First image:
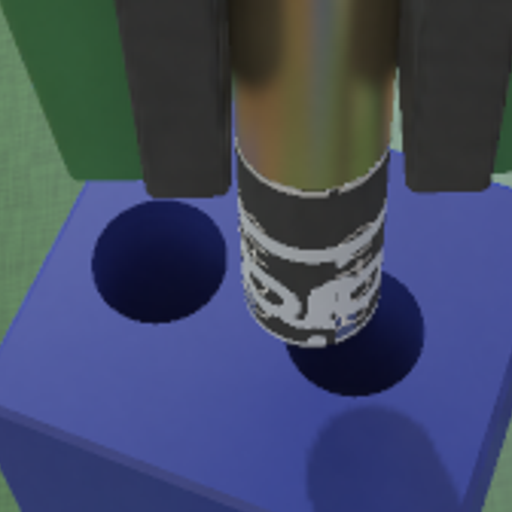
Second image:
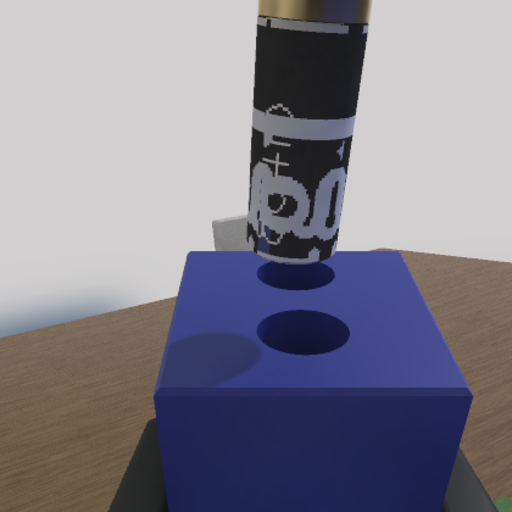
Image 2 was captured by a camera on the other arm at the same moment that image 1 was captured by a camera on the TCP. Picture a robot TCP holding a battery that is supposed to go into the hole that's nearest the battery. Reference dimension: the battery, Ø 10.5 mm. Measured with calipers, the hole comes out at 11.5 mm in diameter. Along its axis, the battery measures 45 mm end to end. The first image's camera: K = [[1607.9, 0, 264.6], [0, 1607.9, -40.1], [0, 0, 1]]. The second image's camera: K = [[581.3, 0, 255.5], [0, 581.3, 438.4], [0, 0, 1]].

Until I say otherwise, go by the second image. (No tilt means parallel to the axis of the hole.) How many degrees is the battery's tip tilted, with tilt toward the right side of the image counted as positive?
-3°
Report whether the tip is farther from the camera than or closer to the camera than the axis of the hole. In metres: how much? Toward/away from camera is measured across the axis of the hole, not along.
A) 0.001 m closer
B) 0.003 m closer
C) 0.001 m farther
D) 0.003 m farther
D
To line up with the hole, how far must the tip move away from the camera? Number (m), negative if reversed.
-0.003
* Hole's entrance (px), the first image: [354, 329]
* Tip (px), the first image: [311, 285]
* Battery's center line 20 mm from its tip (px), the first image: [312, 139]
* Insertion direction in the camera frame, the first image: [0.04, 0.60, 0.80]
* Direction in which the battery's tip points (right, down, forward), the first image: [0.02, 0.65, 0.76]
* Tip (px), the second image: [290, 248]
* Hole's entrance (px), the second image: [303, 331]
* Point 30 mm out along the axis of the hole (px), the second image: [319, 36]
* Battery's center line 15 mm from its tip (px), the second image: [305, 102]
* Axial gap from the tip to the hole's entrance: 0.009 m
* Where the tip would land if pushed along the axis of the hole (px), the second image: [288, 319]
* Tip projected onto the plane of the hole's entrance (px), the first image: [313, 335]
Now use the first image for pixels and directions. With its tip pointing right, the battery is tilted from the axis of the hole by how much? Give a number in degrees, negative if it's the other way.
-1
